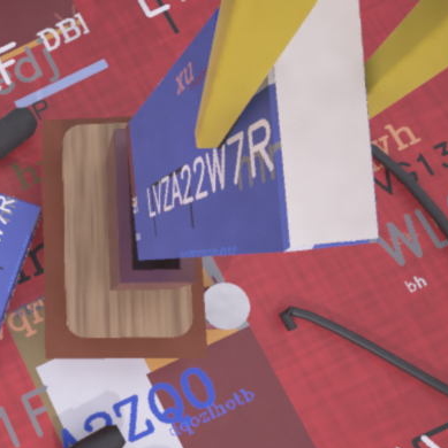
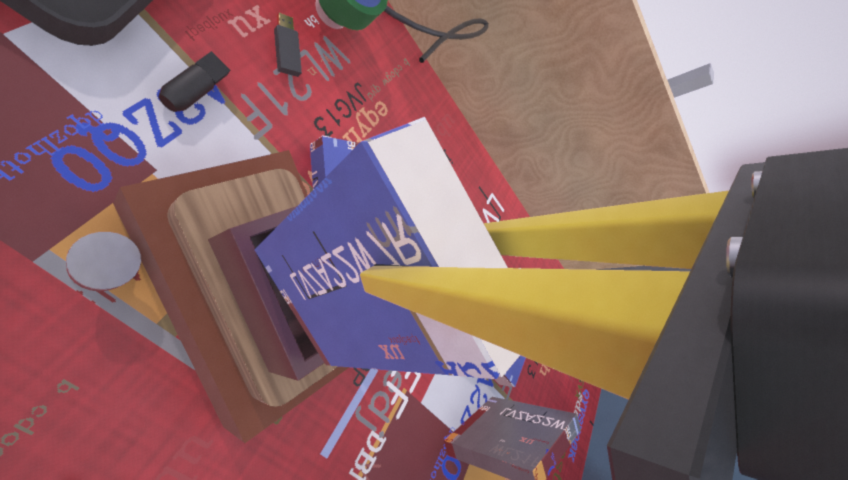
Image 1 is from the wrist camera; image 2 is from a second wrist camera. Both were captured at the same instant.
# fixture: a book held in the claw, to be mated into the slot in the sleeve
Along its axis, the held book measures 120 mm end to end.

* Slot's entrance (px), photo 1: (153, 203)
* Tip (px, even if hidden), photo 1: (153, 191)
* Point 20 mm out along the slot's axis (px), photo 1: (163, 191)
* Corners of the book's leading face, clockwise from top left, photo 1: (127, 127), (167, 124), (179, 254), (139, 259)
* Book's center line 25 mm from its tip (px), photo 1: (171, 181)
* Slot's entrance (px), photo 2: (299, 290)
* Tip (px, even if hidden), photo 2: (309, 296)
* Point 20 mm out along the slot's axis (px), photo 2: (317, 288)
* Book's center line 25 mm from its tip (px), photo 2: (327, 290)
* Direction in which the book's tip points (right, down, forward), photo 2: [-0.56, 0.23, 0.80]
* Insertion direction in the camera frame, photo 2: [-0.67, 0.13, 0.73]
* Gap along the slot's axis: 5.6 mm
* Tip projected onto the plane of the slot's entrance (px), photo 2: (304, 296)
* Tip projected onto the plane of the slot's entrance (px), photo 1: (151, 195)

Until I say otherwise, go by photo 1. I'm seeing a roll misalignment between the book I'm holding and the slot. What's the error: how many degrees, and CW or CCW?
5° CCW

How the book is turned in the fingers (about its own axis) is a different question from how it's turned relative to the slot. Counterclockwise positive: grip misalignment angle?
+5°

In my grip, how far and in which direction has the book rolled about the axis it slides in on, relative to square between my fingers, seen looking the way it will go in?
5° counterclockwise

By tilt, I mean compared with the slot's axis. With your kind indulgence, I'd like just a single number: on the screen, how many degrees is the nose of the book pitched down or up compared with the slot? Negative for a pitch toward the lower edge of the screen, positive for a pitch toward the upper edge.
+8°

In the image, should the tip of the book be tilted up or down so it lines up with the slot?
down

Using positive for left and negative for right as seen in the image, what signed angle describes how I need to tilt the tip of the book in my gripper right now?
-5°

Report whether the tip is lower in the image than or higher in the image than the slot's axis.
Higher

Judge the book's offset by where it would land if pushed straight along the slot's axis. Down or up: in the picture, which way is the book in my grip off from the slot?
up

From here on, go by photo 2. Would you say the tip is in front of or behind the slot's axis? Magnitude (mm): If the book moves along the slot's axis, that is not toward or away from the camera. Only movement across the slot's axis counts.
2.7 mm behind

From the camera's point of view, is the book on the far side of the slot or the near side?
The far side
